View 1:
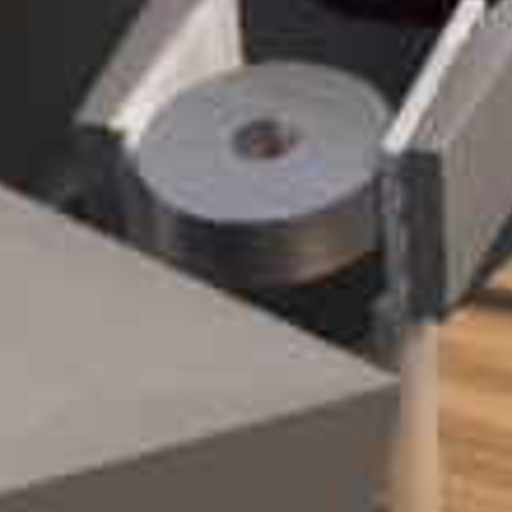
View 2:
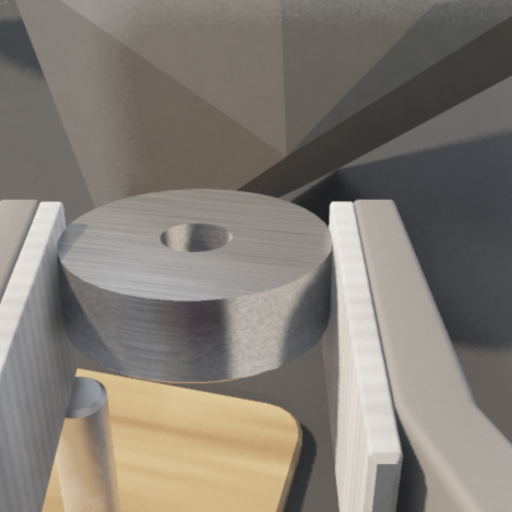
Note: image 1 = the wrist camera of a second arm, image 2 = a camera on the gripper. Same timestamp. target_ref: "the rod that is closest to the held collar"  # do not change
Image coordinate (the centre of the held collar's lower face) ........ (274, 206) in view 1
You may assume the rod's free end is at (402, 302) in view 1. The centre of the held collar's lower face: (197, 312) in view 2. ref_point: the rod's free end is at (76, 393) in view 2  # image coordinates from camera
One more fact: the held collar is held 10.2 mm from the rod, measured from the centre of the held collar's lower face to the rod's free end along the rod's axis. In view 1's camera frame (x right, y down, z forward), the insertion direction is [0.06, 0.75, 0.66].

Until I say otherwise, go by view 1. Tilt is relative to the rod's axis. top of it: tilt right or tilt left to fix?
right
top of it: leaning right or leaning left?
left
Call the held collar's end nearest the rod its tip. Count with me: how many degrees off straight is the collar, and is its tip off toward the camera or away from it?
9 degrees, away from the camera.
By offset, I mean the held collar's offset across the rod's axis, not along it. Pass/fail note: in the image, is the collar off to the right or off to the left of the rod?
Off to the left
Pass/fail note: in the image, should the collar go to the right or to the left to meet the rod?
To the right
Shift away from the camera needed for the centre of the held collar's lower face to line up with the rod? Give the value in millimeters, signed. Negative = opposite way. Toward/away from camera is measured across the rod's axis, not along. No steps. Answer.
-3.5
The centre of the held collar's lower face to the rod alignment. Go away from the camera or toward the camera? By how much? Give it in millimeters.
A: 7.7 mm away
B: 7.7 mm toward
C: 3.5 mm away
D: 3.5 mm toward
D
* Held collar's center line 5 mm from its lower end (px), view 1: (268, 166)
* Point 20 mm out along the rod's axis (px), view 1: (394, 124)
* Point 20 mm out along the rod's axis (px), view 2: (53, 233)
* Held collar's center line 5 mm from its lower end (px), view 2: (196, 267)
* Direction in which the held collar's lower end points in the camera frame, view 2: [0.00, 0.91, 0.41]
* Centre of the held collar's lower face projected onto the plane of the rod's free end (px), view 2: (201, 388)
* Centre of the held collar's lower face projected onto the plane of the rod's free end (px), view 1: (281, 293)
